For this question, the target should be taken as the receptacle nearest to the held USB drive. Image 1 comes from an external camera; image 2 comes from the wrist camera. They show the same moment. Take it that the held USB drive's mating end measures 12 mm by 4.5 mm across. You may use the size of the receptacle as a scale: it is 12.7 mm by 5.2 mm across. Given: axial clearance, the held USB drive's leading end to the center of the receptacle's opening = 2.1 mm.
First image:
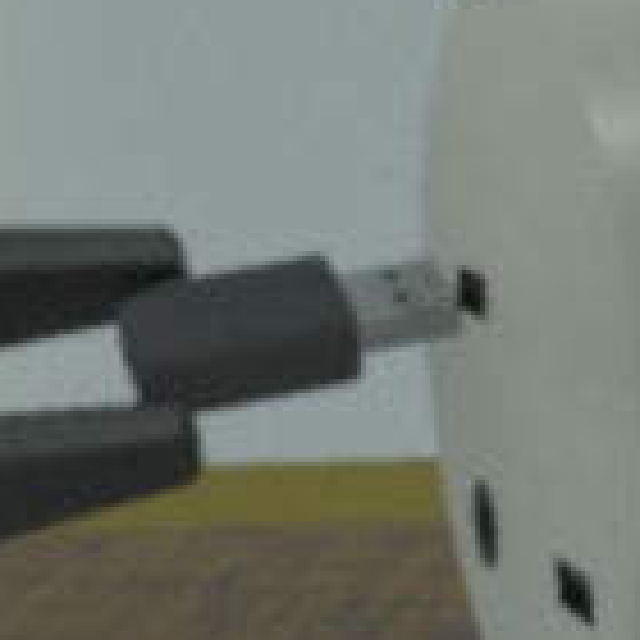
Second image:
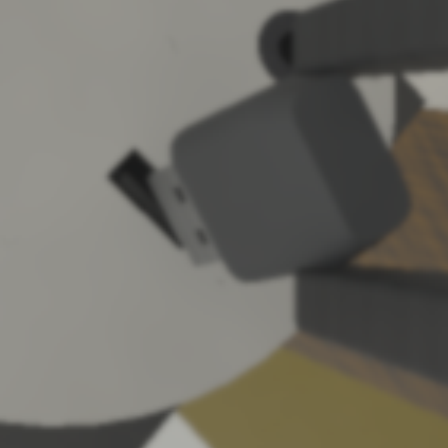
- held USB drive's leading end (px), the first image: x=446, y=294
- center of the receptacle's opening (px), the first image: x=471, y=292
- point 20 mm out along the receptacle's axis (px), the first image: x=295, y=309
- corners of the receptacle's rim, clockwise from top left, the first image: x=456, y=263, x=485, y=276, x=488, y=322, x=458, y=308
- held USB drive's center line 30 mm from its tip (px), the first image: x=182, y=347
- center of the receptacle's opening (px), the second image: x=158, y=199
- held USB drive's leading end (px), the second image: x=185, y=214
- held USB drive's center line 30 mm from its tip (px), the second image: x=319, y=169
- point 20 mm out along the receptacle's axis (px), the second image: x=220, y=180
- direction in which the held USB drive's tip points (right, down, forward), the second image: [-0.53, 0.17, 0.83]
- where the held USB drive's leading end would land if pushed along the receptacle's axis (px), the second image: x=179, y=215
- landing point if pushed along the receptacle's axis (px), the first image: x=464, y=292
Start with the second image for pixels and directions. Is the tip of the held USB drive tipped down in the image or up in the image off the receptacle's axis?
down
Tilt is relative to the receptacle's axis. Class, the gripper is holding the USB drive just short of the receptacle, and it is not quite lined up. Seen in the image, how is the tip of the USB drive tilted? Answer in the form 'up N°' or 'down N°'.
down 2°
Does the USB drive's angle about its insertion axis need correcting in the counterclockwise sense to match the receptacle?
Yes.
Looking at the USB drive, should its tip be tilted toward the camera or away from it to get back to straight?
away
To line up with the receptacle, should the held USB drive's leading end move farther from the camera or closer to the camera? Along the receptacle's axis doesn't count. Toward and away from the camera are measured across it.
closer
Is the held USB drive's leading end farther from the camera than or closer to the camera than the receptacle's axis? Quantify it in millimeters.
farther, 2 mm
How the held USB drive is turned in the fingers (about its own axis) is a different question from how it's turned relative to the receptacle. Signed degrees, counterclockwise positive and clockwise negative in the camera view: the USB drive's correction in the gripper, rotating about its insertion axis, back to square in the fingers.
-26°
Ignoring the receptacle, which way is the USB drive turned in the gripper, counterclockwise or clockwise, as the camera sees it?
It's turned counterclockwise in the gripper.
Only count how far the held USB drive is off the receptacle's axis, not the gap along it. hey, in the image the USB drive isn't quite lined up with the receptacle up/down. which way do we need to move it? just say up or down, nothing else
up
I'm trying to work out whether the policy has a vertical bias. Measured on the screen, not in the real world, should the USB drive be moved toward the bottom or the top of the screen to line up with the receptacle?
Top
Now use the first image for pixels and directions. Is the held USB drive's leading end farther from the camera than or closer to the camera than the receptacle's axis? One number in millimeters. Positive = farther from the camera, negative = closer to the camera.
3
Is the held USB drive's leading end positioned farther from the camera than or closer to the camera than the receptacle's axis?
farther
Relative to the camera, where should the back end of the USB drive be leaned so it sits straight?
Toward the camera
